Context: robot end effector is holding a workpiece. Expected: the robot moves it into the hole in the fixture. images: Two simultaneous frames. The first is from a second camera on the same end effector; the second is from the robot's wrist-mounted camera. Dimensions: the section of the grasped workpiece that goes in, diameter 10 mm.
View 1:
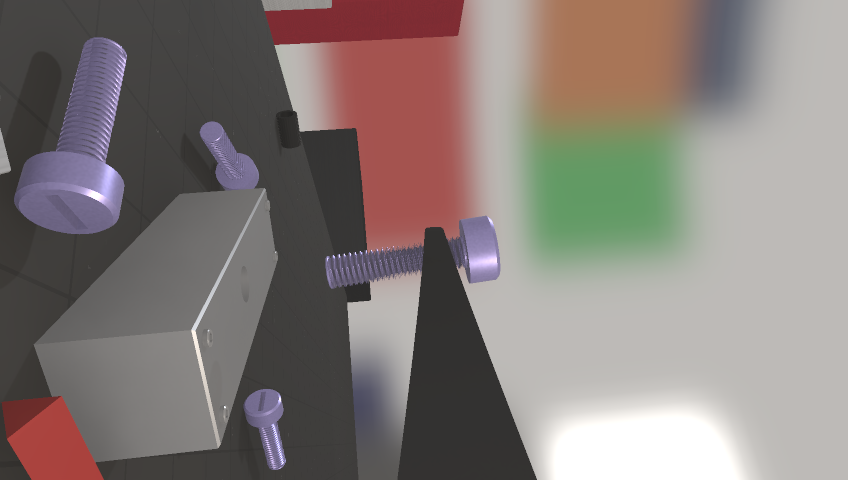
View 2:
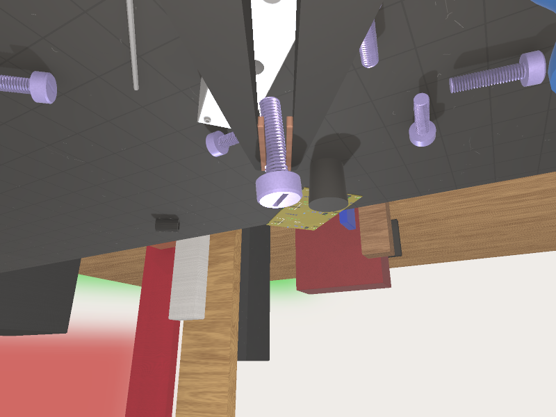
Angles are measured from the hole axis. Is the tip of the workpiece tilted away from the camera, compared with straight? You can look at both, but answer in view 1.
Yes
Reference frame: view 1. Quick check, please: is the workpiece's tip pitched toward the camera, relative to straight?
No
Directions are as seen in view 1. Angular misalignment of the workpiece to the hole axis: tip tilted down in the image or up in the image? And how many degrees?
Down, 3.8°
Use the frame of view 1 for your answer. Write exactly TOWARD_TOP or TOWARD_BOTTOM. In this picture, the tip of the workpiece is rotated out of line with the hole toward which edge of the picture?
TOWARD_BOTTOM
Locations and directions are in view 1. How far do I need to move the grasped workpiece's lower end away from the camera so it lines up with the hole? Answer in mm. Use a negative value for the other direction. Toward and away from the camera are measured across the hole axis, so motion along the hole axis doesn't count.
10.8
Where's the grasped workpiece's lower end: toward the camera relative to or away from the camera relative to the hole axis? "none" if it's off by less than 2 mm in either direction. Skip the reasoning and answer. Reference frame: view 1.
Toward
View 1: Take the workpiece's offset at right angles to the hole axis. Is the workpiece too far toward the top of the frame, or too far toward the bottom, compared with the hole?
Too far toward the top
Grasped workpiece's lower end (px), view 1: (328,272)
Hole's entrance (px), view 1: (245,284)
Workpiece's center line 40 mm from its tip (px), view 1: (464,251)
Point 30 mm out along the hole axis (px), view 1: (343,275)
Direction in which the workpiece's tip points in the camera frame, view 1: [-0.99, 0.15, -0.02]
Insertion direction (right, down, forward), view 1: [-0.99, 0.08, -0.09]
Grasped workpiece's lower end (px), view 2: (269,102)
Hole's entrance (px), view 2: (253,67)
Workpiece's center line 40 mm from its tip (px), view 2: (277,181)
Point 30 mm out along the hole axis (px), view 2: (251,118)
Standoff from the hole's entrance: 26.4 mm
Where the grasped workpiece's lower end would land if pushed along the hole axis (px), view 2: (269,57)
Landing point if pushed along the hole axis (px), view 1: (236,280)
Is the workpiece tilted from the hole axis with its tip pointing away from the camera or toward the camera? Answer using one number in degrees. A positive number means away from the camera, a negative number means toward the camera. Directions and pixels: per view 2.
0.6
